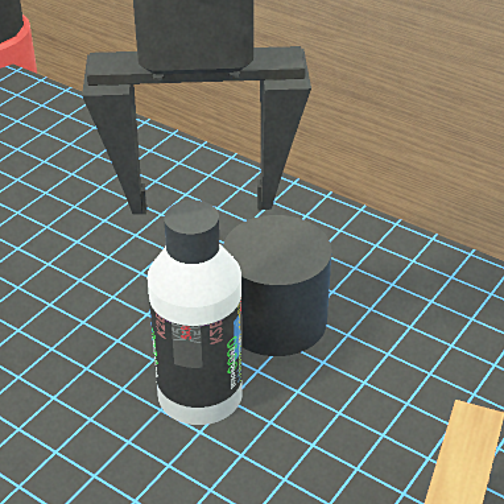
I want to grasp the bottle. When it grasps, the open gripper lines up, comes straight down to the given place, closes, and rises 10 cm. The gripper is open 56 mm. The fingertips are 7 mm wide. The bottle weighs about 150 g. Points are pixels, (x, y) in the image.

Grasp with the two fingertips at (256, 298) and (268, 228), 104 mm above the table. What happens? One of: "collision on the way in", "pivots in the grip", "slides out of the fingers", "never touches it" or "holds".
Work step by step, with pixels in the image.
Way in: clear.
Between the pads: nothing. They close 16 mm to the side of it.
Answer: never touches it
